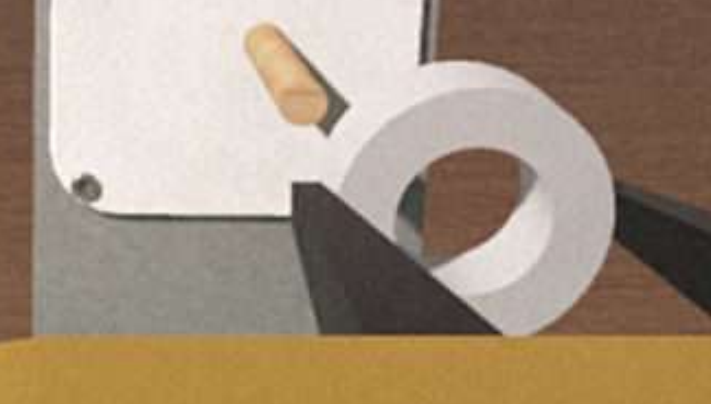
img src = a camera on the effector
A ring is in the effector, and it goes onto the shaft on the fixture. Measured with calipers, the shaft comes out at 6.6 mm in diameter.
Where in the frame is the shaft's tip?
(303, 103)

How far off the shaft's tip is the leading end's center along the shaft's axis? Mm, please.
18.1 mm

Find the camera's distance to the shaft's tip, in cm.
19.4 cm

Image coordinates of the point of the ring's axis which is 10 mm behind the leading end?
(471, 219)

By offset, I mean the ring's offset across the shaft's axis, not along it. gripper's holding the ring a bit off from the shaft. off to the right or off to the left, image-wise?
to the right

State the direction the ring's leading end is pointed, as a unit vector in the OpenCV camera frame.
[0.00, -0.25, 0.97]

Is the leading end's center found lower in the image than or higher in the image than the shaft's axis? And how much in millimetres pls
5.6 mm lower

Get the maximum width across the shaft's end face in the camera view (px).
49

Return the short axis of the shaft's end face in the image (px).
46

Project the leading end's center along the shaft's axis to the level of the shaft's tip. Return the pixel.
(409, 143)
